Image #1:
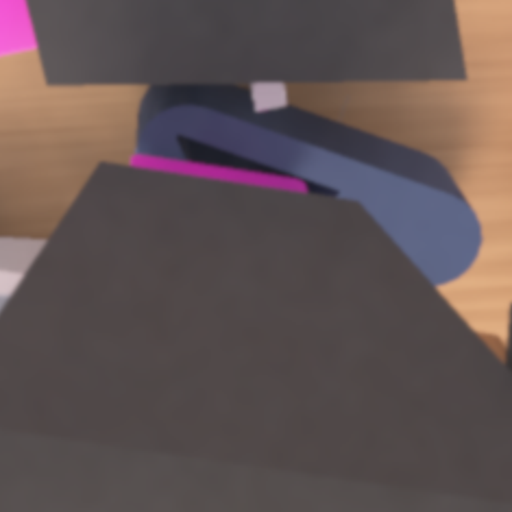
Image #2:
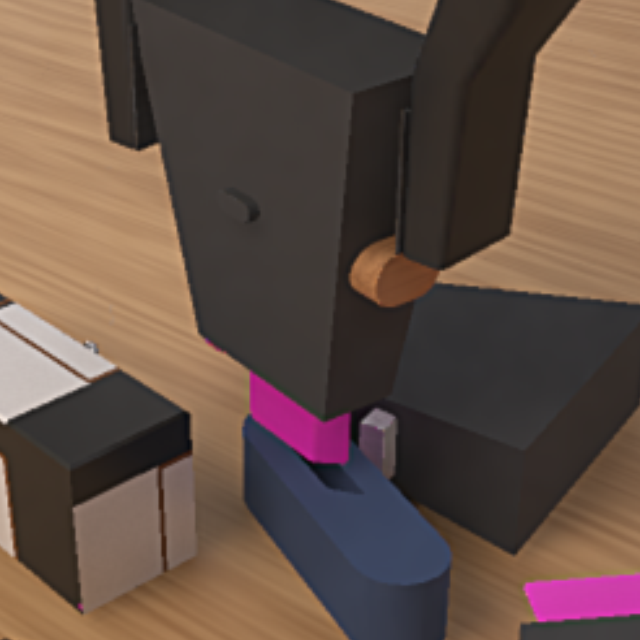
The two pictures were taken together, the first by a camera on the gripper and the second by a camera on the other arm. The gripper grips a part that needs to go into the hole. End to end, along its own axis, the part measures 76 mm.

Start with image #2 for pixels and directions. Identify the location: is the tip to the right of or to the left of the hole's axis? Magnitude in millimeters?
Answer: 4 mm left
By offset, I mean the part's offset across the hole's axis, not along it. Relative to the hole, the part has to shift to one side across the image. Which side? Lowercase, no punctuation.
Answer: right
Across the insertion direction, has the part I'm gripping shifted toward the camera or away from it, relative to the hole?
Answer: It has shifted away from the camera.
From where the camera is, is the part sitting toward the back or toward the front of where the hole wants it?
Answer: back
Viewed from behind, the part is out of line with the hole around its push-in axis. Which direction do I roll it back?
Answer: Clockwise
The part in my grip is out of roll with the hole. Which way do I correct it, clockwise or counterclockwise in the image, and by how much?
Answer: Clockwise, by 11°.
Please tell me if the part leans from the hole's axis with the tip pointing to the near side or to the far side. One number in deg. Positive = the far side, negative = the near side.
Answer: 0
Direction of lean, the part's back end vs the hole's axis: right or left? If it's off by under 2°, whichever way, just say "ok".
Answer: ok
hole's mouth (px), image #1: [253, 176]
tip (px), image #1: [215, 180]
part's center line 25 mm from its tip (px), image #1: [225, 264]
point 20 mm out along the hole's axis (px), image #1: [267, 240]
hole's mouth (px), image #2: [315, 456]
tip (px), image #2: [291, 434]
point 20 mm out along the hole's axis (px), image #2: [316, 359]
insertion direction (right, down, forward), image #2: [0.07, 0.84, 0.54]
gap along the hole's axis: 2 mm
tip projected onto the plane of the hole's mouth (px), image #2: [291, 442]
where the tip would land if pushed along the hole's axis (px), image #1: [214, 175]
